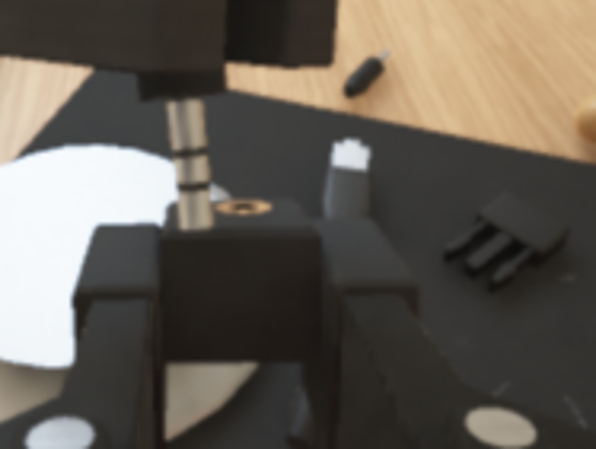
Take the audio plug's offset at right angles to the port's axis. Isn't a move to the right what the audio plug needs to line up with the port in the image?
Yes
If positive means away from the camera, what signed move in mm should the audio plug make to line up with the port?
+22.5 mm
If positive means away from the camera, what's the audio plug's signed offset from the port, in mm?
-22.5 mm
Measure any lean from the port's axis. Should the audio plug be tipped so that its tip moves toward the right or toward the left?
Its tip should move toward the left.
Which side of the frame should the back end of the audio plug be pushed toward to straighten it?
Right
